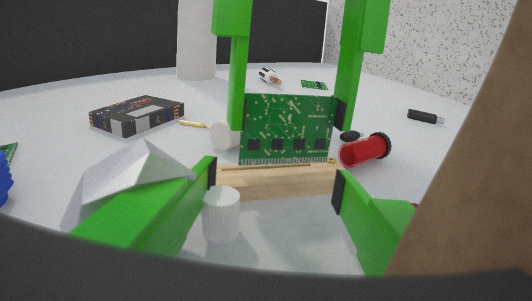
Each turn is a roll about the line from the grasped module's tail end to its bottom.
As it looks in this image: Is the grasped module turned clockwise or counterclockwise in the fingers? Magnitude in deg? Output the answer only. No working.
counterclockwise, 1°
